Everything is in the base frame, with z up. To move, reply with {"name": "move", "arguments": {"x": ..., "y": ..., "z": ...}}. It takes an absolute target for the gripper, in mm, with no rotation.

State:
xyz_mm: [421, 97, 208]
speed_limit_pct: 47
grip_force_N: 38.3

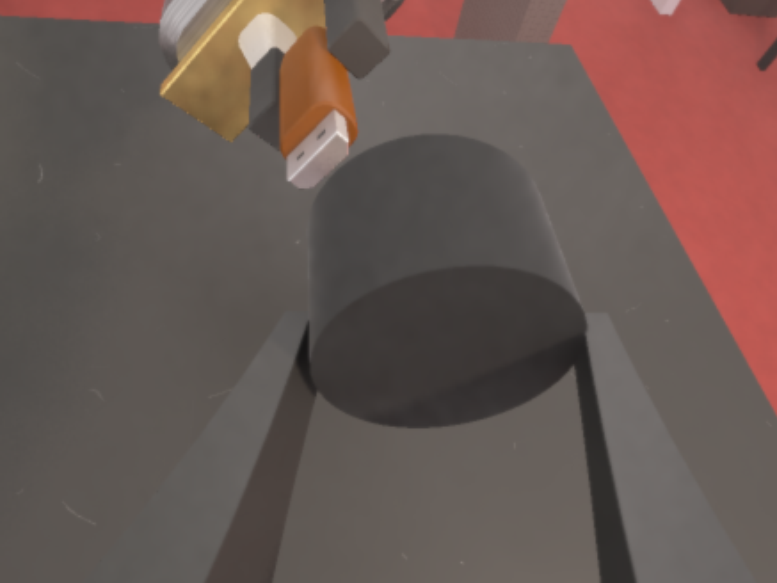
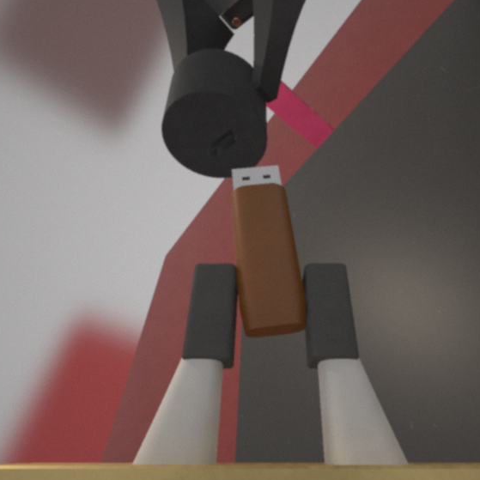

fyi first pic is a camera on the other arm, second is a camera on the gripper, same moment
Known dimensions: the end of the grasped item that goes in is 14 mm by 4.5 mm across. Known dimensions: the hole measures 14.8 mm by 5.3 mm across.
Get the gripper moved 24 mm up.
{"name": "move", "arguments": {"x": 421, "y": 97, "z": 232}}
